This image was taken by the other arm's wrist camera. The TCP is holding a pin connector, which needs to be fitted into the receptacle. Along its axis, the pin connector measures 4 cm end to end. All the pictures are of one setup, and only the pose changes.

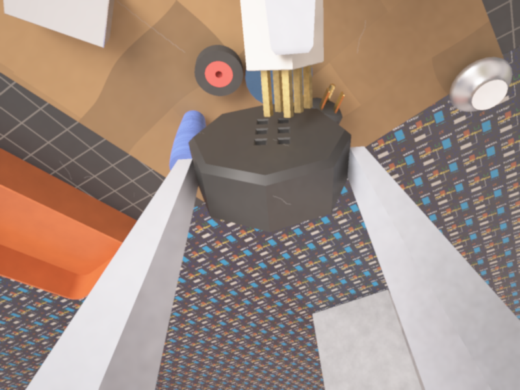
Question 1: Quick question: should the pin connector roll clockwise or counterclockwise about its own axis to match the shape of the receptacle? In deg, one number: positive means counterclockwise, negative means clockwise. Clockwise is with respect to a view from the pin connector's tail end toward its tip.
+27.8
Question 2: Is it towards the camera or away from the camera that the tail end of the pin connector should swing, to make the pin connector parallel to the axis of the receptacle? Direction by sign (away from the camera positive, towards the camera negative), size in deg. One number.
-12.4
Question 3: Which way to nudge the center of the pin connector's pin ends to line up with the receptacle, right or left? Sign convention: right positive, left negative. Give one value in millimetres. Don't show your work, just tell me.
-6.3
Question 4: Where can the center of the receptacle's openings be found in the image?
(272, 130)

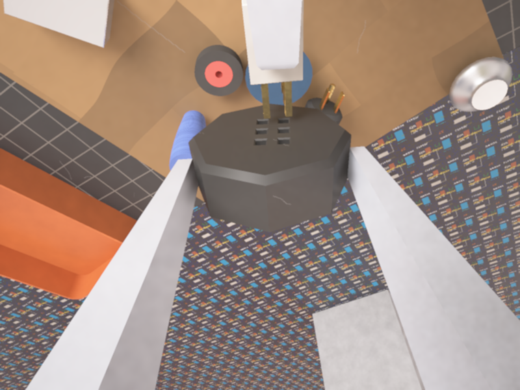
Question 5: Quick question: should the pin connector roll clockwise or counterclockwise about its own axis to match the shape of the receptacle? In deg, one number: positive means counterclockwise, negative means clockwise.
-4.5
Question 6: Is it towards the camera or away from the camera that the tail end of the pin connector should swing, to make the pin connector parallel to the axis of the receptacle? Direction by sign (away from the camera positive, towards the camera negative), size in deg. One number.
+10.8
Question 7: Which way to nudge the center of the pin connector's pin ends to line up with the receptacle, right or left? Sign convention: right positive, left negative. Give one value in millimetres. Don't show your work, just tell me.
-1.8
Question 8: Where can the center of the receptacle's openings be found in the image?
(272, 130)

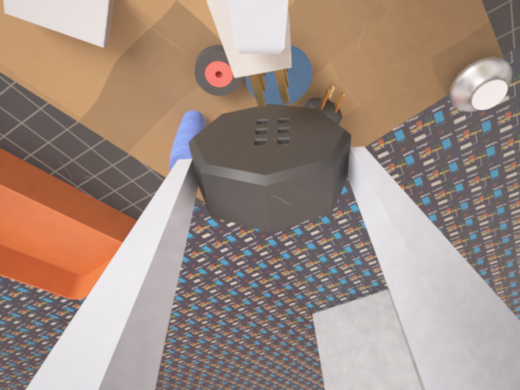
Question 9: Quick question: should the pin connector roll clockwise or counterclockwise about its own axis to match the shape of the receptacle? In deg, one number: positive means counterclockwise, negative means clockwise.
+1.6
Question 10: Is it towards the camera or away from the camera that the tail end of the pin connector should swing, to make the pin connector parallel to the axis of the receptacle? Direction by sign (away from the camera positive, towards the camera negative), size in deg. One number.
+20.0
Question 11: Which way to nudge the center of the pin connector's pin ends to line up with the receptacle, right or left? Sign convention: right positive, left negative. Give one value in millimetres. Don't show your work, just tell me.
-1.3
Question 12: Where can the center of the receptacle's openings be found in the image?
(272, 130)

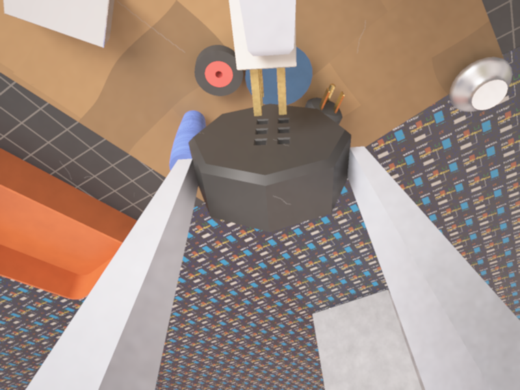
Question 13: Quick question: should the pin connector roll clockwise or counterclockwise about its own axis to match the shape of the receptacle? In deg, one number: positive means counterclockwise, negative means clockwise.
0.0
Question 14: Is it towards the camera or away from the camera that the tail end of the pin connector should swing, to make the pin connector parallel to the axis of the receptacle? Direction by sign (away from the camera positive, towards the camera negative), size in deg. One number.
0.0
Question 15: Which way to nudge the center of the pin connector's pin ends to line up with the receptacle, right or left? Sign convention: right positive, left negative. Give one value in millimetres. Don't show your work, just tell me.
0.0
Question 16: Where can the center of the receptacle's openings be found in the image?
(272, 130)

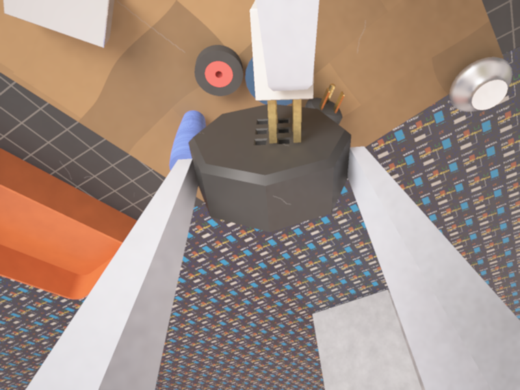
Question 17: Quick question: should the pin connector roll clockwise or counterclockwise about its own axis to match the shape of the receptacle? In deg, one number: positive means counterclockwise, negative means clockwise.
0.0
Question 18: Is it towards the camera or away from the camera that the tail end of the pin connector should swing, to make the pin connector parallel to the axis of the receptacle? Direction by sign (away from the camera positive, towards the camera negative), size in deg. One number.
-1.8
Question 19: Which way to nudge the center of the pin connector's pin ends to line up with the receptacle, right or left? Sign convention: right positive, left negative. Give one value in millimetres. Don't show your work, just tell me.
-4.3
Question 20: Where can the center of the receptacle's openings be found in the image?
(272, 130)

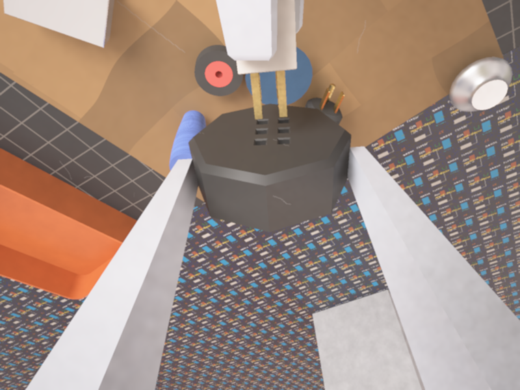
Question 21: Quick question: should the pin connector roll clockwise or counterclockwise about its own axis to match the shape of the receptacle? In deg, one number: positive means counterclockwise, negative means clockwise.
-3.5
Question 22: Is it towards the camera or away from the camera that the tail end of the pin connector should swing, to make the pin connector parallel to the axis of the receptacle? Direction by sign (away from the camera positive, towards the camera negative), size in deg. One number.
-0.2
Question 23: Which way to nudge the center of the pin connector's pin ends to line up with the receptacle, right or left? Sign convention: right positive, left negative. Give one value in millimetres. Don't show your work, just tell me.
+0.4
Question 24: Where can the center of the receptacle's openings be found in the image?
(272, 130)

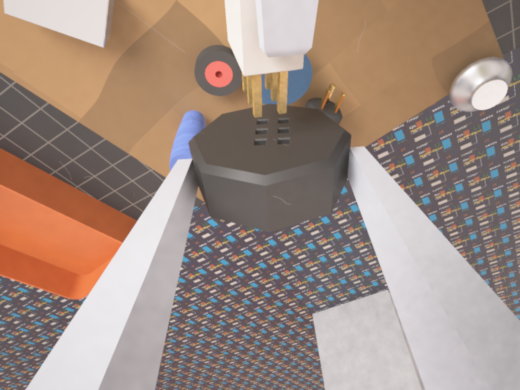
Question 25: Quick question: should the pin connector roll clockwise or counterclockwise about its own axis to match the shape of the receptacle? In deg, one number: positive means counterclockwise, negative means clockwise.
-16.0
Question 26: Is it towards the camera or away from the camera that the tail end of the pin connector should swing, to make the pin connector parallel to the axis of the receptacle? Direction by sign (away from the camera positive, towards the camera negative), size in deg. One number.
+9.1
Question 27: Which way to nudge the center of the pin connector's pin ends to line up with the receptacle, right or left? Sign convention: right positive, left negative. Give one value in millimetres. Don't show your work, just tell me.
+2.4
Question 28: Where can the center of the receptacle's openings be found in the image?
(272, 130)

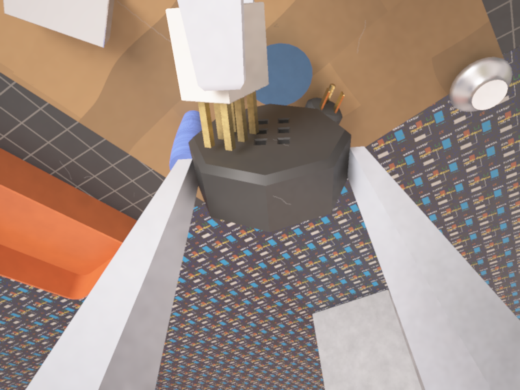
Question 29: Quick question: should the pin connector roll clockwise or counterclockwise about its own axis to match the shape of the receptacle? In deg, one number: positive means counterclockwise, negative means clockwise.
+23.9
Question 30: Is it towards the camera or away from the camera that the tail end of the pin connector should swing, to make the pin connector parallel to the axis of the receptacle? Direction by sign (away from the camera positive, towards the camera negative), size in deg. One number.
-7.5
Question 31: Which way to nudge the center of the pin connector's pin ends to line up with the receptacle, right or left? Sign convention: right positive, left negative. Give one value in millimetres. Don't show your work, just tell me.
+14.1
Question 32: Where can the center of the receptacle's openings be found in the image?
(272, 130)
